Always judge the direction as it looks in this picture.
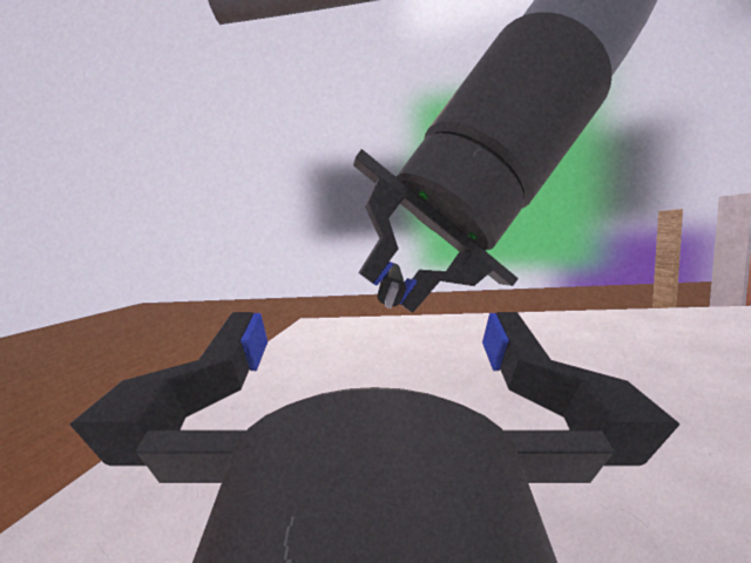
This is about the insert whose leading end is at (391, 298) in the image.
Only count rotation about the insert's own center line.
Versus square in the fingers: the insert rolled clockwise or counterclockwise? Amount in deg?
20 degrees counterclockwise

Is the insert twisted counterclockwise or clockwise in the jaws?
counterclockwise
